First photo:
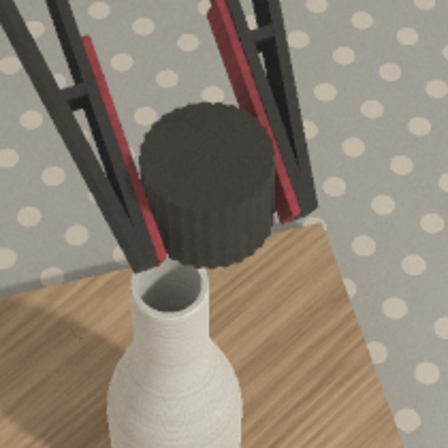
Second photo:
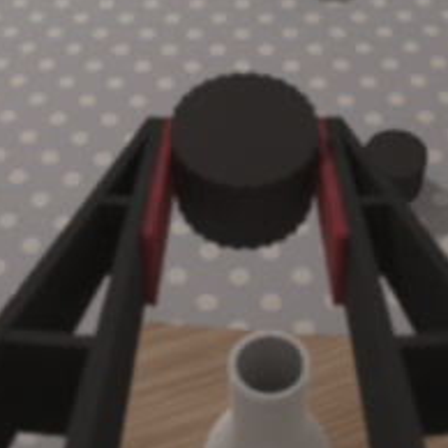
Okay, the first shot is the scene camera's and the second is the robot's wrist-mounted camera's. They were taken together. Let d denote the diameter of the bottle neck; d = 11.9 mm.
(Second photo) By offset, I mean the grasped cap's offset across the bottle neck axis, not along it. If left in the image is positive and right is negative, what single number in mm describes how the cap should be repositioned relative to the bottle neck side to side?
-3.3 mm
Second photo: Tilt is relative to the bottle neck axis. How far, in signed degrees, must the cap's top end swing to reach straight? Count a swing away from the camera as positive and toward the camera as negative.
+3°
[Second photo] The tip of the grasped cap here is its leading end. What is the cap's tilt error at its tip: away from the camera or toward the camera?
The tip is off by 3° away from the camera.
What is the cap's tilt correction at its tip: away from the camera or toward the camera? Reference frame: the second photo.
The tip needs 3° toward the camera.
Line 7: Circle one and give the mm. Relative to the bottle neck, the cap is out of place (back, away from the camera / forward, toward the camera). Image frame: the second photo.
Back, away from the camera, 8.5 mm
